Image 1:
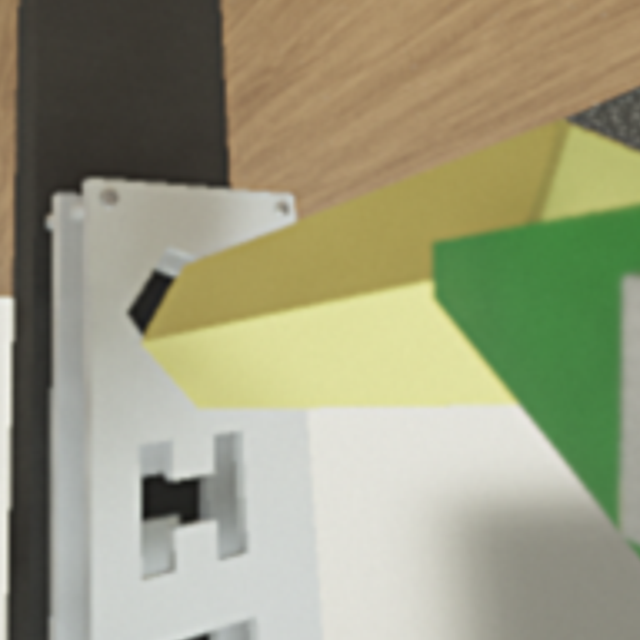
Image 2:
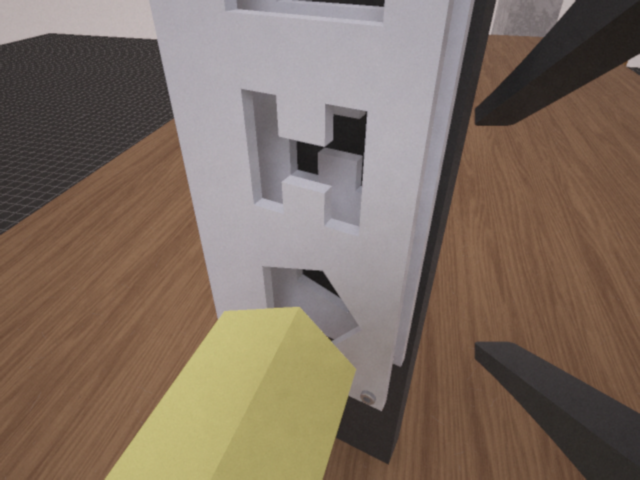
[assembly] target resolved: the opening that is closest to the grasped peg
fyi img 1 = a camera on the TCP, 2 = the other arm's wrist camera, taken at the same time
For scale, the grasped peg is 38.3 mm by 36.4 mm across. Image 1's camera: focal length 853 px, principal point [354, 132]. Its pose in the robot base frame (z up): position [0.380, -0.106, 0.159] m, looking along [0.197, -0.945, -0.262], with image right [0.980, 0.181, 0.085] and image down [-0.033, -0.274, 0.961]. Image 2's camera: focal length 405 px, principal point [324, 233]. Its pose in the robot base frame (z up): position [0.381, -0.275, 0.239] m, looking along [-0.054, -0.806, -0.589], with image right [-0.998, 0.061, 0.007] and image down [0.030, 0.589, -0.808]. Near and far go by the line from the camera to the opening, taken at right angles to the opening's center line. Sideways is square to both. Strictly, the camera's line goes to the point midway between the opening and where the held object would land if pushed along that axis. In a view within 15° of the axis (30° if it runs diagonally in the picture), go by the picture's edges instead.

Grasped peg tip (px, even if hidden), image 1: [210, 333]
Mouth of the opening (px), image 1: [188, 311]
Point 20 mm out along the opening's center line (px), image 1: [225, 303]
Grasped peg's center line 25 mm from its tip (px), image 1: [250, 325]
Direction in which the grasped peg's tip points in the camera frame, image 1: [-0.53, 0.27, 0.81]
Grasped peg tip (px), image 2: [286, 349]
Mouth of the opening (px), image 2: [306, 308]
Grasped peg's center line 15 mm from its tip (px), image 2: [263, 396]
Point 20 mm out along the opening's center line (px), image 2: [273, 351]
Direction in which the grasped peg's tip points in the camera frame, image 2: [0.31, -0.56, 0.77]
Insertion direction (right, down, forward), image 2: [0.46, -0.52, 0.72]
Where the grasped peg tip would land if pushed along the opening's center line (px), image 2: [324, 297]
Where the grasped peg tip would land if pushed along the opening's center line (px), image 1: [169, 339]

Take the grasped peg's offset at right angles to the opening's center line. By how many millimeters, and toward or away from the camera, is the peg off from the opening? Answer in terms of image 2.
10.2 mm toward the camera.

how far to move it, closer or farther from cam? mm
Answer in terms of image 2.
farther, 10.2 mm

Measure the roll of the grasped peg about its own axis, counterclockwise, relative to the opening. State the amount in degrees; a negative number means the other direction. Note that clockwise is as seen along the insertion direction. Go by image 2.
4.1

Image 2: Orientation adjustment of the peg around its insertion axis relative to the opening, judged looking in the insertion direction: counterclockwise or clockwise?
clockwise

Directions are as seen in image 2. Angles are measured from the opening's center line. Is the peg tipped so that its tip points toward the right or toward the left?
Its tip points toward the left.
